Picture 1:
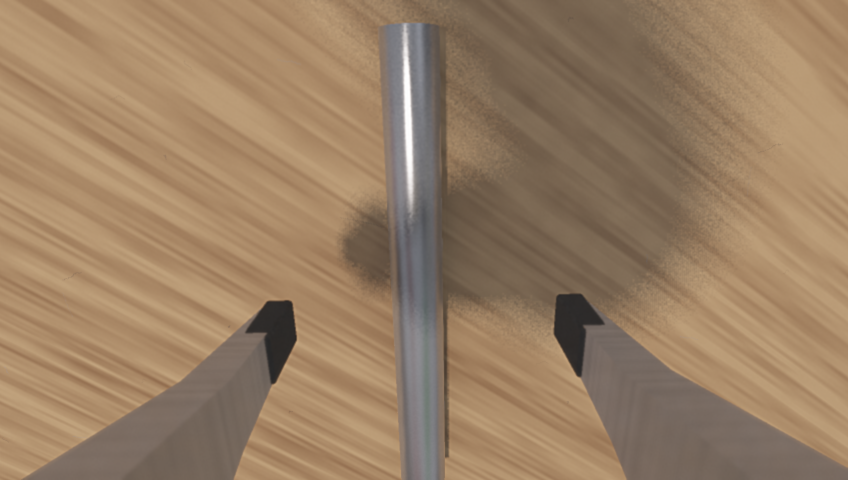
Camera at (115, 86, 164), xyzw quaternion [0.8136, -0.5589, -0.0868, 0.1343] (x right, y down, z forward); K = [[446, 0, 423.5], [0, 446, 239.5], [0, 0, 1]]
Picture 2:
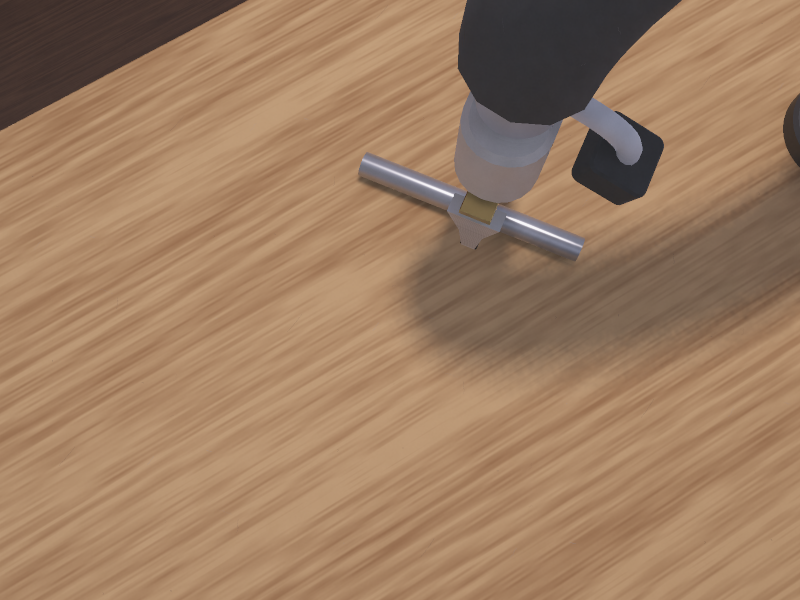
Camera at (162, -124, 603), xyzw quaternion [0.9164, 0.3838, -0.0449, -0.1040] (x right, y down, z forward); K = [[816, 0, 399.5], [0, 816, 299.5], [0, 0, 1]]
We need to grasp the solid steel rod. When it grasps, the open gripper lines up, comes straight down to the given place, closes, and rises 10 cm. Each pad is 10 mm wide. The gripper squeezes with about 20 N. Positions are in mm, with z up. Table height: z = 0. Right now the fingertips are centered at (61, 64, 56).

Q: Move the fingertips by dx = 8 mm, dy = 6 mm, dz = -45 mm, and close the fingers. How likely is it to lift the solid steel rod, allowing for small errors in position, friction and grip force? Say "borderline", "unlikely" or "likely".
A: borderline
